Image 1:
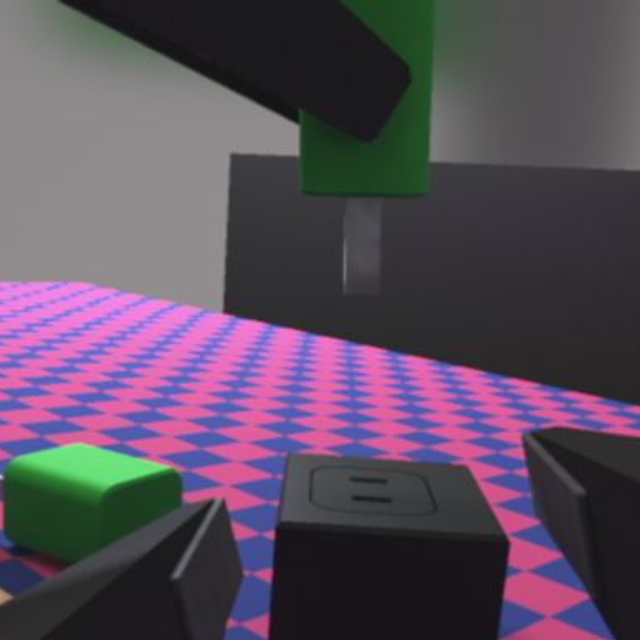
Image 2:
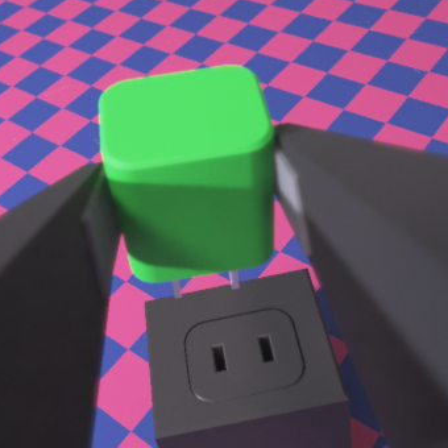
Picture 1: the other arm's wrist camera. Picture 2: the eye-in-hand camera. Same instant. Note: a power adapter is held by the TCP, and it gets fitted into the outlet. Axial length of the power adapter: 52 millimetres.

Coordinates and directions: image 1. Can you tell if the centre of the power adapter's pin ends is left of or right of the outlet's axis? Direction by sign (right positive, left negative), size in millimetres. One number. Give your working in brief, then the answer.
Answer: Bottom at (360, 290), outlet at (371, 489)
Gap along the axis ≈ 38.4 mm
Pushed straight in, it lands at (344, 480)
Its miss has a component of 27.1 px left
Scale that way ≈ 4.97 px/mm
Offset = 27.1 / 4.97 = 5.5 mm
So: -5.5
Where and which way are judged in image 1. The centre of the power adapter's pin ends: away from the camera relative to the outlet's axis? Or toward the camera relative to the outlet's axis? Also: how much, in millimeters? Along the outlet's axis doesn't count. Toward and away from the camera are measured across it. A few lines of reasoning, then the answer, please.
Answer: Image 1: bottom at (360, 290), outlet at (371, 489)
Image 2: bottom at (205, 282), outlet at (242, 352)
Let g be the gap along the axis, d the offset away from image 1's camera, and s the offset to the right in image 1
s ≈ -5.5 mm
In image 1 it looks 38.0 mm out along the axis: 0.96 g + 0.29 d = 38.0
In image 2 it looks -4.7 mm across the axis (right is positive): -1.0 d + 0.08 s = -4.7
Solving: g = 38.3 mm, d = 4.3 mm
So: away, 4.3 mm
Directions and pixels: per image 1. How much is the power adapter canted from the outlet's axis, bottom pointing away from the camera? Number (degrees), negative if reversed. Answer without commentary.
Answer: 5
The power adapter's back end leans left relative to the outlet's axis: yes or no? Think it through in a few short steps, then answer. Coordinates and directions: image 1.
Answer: Bottom at (360, 290)
30 mm back along its center line: (363, 125)
If it were straight, that would be at (374, 126)
The difference has a component of 11.2 px left
At about 5.46 px/mm, that's 11.2 / 5.46 = 2.1 mm
Its back end leans asin(2.1 / 30) = 4° that way, so its bottom points right
So: yes
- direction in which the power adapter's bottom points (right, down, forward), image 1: [-0.02, 0.94, 0.33]
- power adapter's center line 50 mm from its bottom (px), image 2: (183, 118)
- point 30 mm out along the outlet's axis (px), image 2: (227, 283)
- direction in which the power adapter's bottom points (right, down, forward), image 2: [0.09, 0.72, 0.69]
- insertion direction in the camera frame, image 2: [0.17, 0.75, 0.64]
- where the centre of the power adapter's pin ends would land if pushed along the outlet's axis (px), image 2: (228, 373)
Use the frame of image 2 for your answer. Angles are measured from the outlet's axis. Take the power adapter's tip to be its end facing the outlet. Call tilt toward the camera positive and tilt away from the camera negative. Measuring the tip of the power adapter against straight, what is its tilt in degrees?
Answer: -4°
